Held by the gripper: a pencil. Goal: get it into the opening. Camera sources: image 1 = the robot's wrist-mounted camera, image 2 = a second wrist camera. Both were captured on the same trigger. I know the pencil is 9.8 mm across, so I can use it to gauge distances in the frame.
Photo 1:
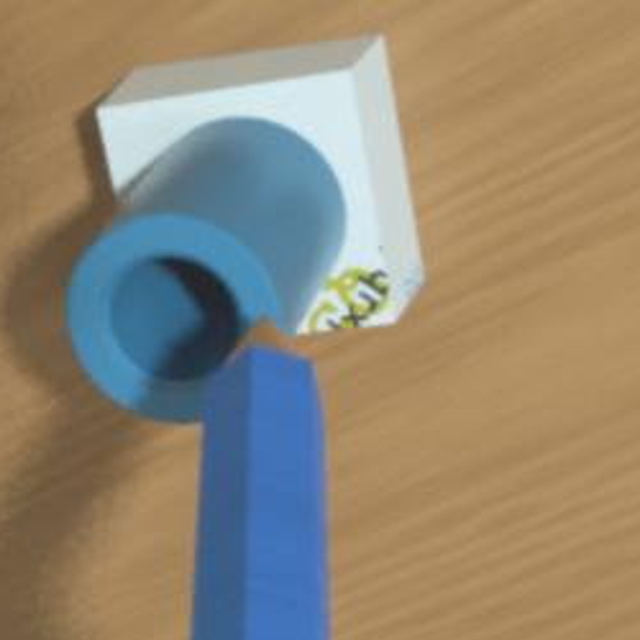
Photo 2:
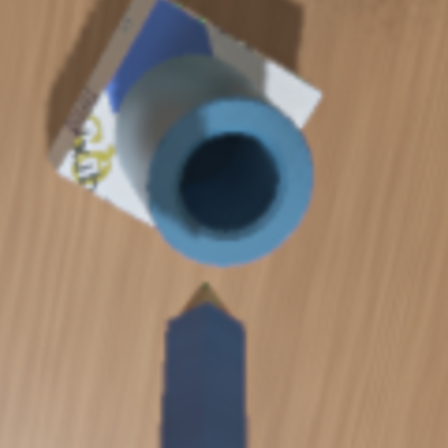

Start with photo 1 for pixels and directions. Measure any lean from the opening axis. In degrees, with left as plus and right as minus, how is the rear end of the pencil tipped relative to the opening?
-13°
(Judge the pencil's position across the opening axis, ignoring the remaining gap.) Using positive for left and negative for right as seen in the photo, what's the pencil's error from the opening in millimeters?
-10 mm
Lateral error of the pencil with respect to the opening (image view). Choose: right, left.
Right
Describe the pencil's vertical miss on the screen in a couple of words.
Too far up
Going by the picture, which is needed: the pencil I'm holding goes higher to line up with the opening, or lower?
lower
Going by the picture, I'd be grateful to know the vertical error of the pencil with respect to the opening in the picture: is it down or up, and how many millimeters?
Up, 4 mm
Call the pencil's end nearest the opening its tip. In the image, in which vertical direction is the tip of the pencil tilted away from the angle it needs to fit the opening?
Up
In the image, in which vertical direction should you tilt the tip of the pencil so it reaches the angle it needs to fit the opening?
Down
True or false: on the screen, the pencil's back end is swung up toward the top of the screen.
False
